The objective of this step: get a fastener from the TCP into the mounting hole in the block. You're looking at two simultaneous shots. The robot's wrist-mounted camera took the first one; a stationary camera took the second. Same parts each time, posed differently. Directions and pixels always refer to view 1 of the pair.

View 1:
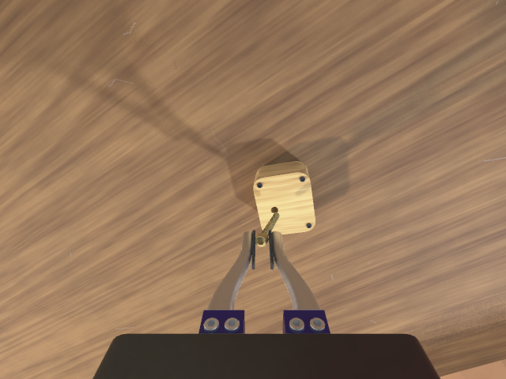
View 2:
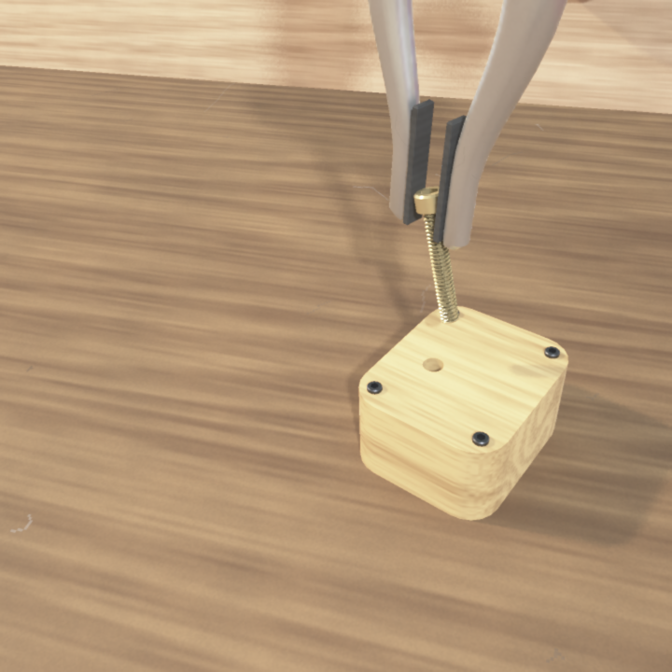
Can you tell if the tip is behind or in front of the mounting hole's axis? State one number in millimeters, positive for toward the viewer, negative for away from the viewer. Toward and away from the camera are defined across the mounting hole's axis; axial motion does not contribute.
+3.8

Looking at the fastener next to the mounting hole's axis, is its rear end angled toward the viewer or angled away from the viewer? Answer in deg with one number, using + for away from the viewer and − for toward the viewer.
0
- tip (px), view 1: (276, 215)
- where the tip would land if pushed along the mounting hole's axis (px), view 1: (276, 205)

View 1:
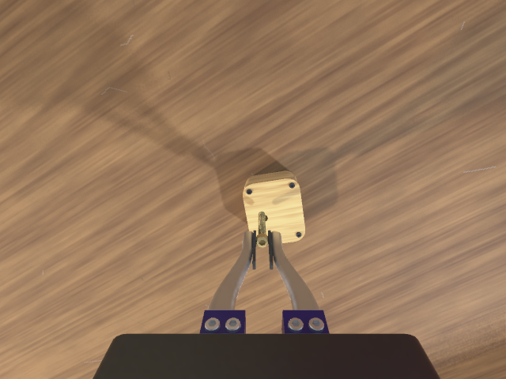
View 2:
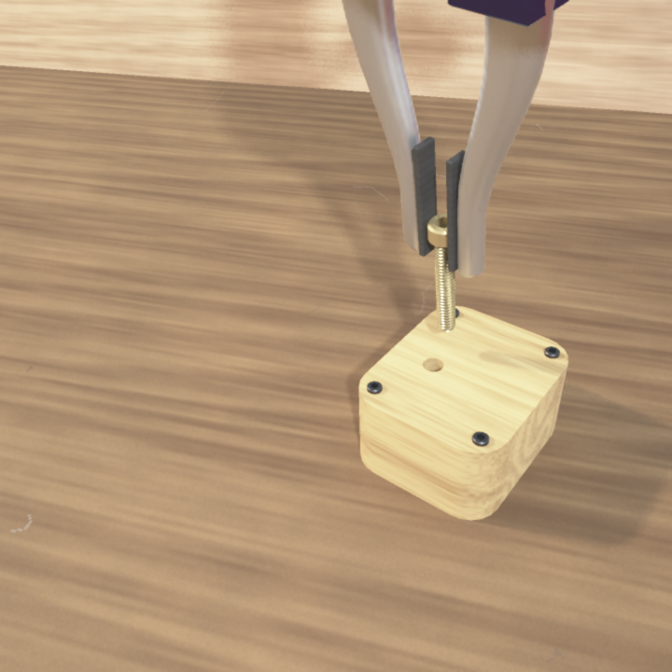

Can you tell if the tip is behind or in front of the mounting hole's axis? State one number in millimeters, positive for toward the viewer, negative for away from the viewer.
+6.6

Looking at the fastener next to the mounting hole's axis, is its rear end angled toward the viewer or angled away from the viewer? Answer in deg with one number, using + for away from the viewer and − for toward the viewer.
+8
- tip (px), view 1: (261, 214)
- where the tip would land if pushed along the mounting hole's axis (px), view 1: (261, 209)

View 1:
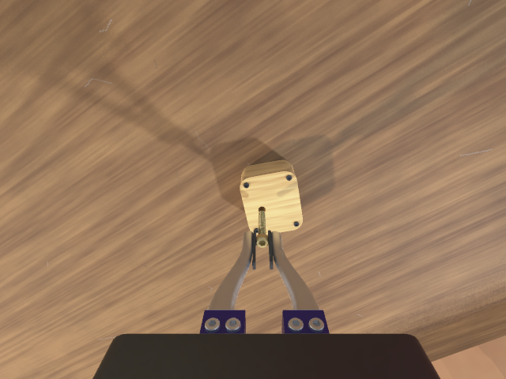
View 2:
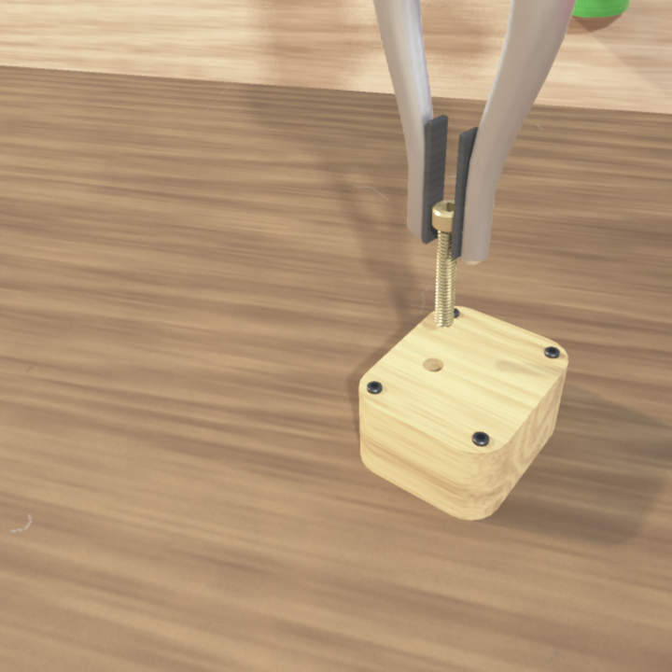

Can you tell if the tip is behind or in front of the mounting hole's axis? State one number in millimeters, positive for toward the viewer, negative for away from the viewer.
+3.7

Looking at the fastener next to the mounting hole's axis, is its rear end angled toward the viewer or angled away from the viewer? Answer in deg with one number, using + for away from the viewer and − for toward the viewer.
+1
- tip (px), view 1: (261, 213)
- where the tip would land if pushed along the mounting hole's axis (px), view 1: (261, 205)

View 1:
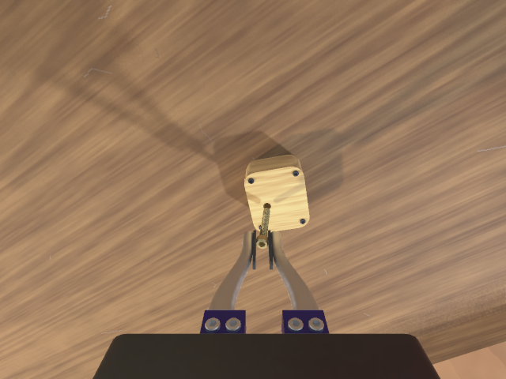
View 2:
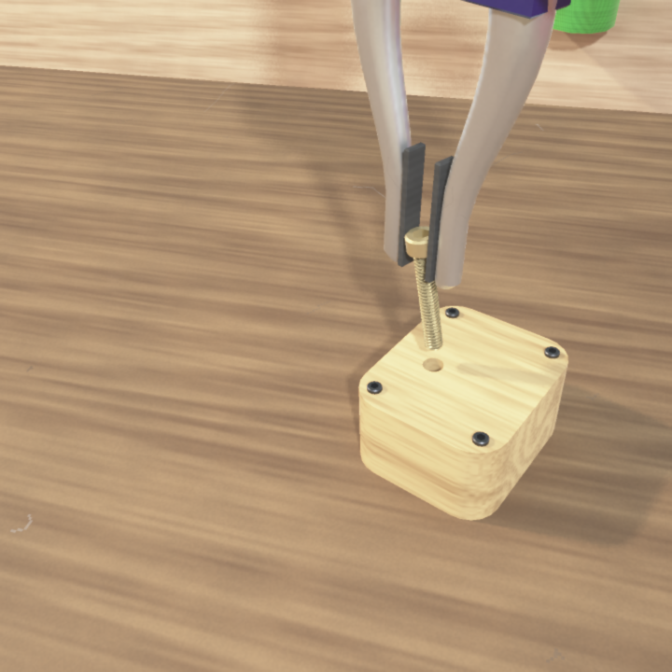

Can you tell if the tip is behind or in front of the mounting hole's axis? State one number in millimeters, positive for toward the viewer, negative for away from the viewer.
+0.1

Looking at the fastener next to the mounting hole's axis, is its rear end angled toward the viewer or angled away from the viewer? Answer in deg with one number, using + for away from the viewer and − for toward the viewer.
+6
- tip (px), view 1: (266, 210)
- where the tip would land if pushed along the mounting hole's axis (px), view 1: (266, 206)
